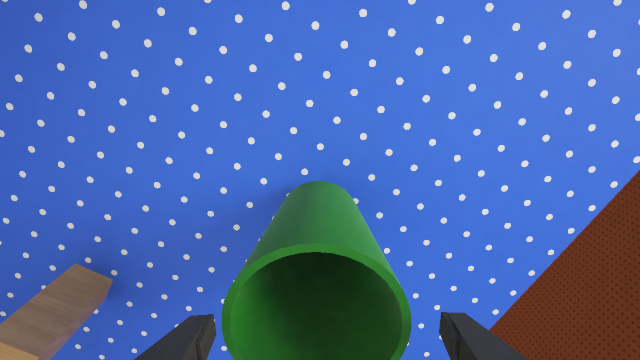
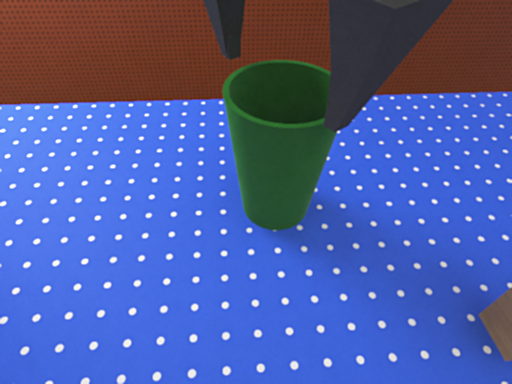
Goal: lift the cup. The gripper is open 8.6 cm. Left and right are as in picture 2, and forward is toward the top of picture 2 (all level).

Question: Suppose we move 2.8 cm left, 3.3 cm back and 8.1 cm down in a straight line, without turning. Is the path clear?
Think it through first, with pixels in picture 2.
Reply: Path of the gripper's tip: (277, 87) to (230, 216)
Height above the table: 10.4 cm to 2.3 cm
After 8.0 cm, the body of the gripper hits the cup at (249, 121).
Answer: No
